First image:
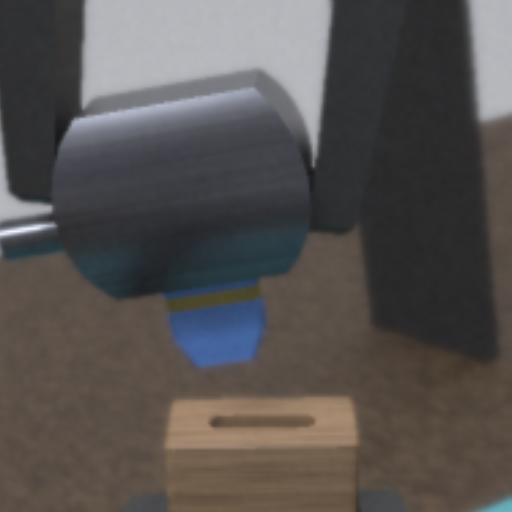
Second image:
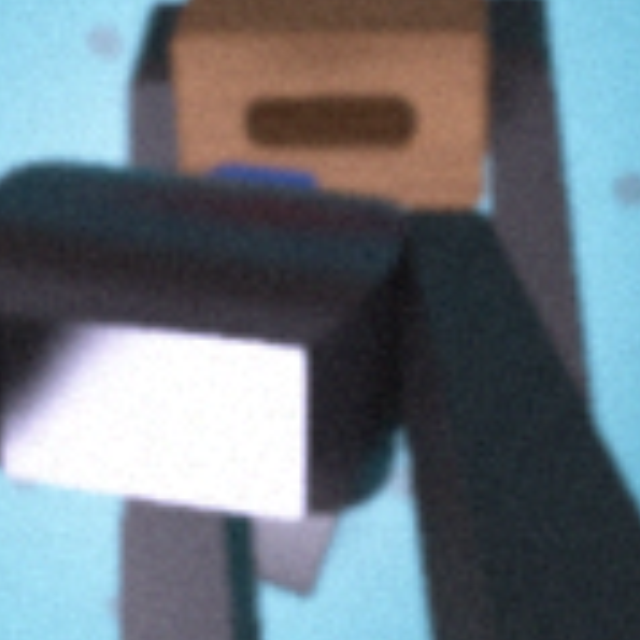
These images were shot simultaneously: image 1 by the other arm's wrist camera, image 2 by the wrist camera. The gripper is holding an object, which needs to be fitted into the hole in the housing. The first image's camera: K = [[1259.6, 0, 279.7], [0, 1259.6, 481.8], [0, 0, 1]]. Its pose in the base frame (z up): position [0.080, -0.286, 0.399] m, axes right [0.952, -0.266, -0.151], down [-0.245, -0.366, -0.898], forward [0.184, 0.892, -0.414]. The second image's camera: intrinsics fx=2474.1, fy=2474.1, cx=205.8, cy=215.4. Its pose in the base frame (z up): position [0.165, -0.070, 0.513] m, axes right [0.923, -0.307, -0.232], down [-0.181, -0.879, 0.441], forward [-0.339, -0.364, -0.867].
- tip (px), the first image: (226, 360)
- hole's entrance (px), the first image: (262, 420)
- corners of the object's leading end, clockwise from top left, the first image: (197, 361), (256, 352), (255, 358), (195, 367)
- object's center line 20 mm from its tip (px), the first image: (193, 204)
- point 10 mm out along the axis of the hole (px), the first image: (260, 346)
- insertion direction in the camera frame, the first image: [0.01, 0.89, 0.45]
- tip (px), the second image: (267, 178)
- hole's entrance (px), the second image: (330, 123)
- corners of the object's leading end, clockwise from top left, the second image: (219, 161), (317, 173), (316, 195), (219, 183)
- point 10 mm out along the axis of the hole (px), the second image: (323, 181)
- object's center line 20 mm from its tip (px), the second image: (200, 313)
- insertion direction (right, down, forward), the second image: [0.10, -0.47, 0.88]
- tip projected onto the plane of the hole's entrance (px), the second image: (275, 128)
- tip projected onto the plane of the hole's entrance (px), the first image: (228, 422)
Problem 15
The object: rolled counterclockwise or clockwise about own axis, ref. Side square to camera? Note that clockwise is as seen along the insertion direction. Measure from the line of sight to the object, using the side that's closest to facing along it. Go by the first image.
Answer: clockwise
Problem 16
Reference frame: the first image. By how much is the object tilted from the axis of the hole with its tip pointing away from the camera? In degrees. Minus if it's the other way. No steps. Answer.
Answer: 0
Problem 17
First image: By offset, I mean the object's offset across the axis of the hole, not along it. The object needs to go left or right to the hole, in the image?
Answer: Right
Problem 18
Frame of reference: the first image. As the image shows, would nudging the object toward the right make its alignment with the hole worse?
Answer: No
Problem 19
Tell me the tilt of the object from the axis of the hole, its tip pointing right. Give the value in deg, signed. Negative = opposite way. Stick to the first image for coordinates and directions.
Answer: 9
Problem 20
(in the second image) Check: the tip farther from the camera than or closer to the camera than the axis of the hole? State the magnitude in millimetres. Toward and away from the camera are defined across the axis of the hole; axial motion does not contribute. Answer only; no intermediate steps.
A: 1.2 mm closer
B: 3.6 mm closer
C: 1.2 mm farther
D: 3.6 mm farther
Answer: C
